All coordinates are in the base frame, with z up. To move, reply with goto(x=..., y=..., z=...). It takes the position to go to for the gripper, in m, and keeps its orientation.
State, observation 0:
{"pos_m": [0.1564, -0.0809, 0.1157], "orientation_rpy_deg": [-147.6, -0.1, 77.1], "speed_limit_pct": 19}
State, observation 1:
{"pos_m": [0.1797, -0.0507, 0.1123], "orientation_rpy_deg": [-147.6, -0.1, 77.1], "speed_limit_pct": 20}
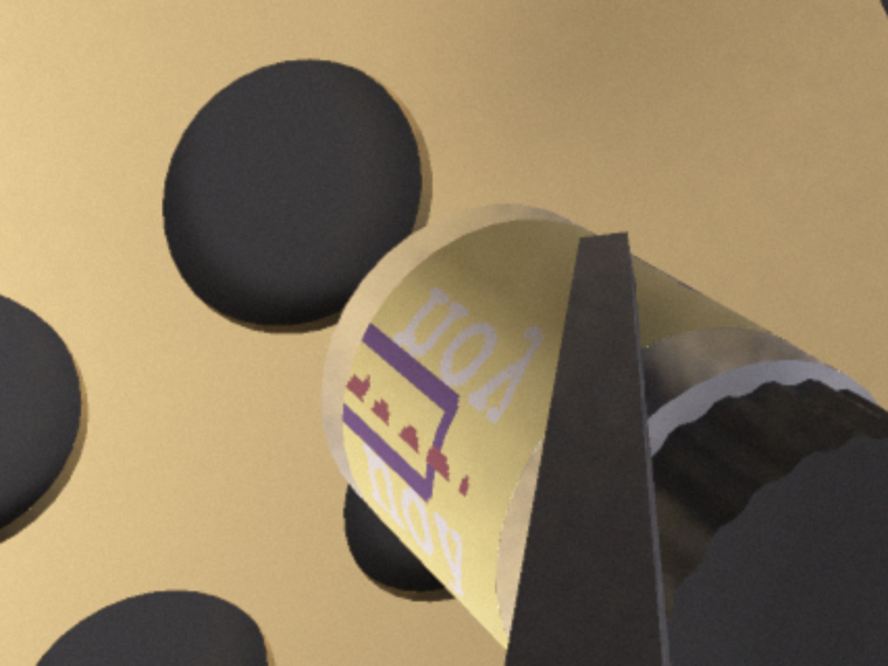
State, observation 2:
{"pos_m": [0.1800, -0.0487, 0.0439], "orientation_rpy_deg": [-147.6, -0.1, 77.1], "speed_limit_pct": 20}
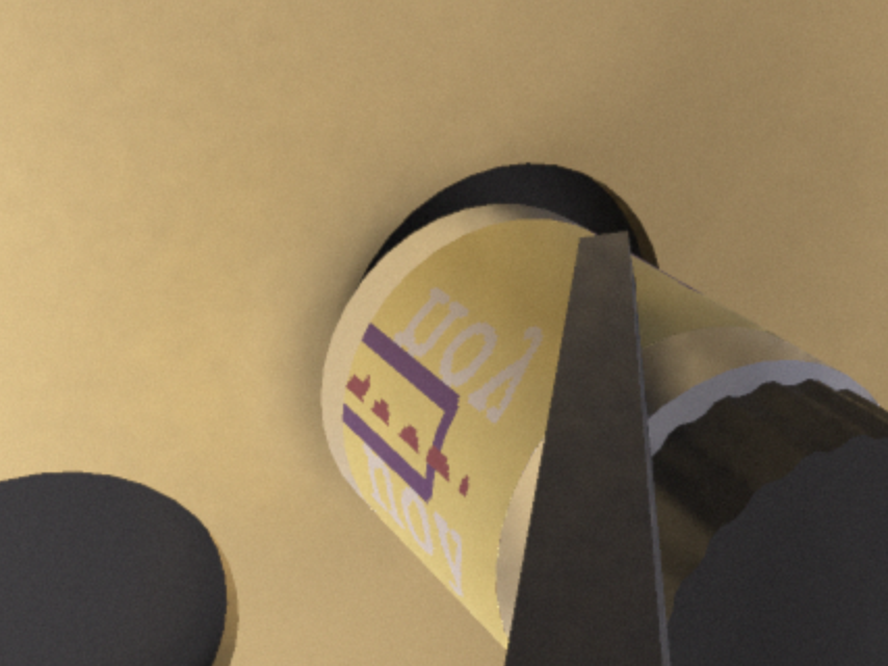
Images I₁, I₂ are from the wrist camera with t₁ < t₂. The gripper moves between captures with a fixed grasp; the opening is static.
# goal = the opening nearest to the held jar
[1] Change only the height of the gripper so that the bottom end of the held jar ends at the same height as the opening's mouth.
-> goto(x=0.1800, y=-0.0487, z=0.0415)

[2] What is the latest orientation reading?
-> [-147.6, -0.1, 77.1]

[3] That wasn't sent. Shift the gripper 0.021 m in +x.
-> goto(x=0.2010, y=-0.0487, z=0.0439)
